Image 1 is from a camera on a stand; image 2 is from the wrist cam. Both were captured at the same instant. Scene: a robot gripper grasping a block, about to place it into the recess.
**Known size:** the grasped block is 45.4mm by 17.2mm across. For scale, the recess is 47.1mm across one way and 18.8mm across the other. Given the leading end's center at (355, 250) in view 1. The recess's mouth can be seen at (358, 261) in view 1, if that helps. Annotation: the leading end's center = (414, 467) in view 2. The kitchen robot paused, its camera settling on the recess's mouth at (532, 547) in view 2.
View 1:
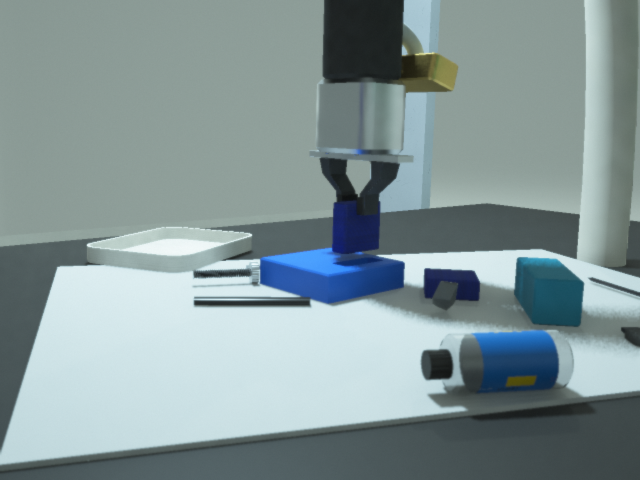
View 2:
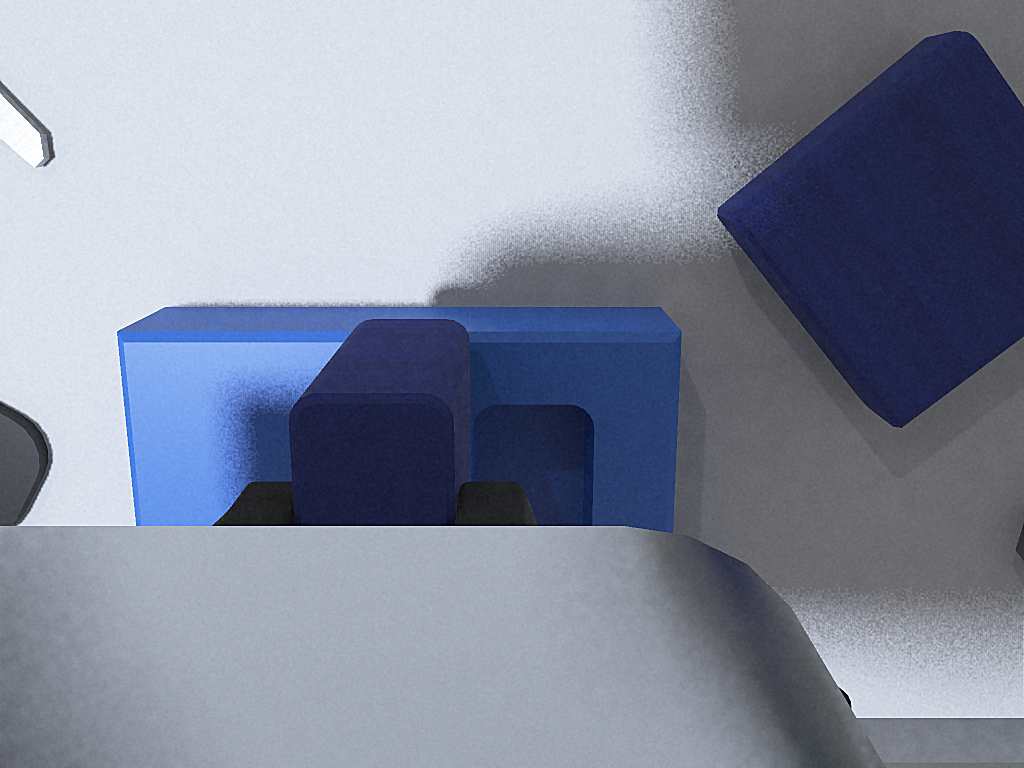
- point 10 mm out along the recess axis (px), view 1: (358, 250)
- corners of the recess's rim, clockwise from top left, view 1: (330, 263), (369, 256), (385, 260), (346, 266)
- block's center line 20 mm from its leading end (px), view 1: (356, 228)
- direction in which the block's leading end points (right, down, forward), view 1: [-0.02, 0.99, 0.16]
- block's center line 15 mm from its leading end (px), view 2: (403, 503)
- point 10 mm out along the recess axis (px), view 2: (534, 574)
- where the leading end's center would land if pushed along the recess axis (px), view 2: (417, 455)
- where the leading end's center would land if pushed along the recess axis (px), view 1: (355, 256)
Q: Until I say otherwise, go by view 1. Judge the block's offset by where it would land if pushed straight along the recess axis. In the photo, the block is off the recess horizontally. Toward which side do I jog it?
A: The right side
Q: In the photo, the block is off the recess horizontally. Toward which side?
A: The left side
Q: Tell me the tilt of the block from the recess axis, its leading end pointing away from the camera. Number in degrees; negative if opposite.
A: 0
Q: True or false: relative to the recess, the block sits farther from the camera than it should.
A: True
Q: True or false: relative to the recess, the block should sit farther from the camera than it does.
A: False
